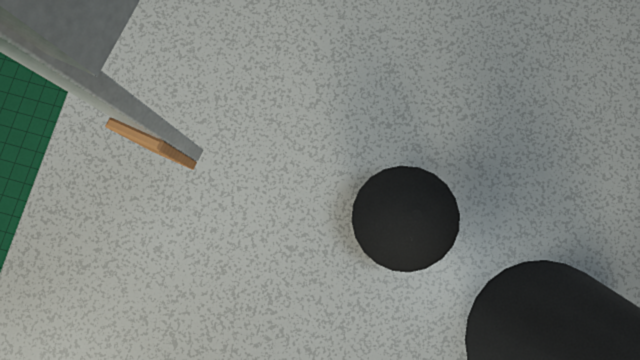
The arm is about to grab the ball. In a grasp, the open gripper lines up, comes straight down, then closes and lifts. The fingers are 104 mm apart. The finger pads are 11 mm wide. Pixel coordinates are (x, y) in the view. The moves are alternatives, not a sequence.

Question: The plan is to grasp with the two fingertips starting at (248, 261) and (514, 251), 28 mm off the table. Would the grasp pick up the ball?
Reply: No

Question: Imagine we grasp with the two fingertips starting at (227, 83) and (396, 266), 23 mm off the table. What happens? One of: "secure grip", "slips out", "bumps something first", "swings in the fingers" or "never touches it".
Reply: bumps something first

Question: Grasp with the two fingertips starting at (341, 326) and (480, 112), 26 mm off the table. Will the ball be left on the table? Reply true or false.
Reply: false
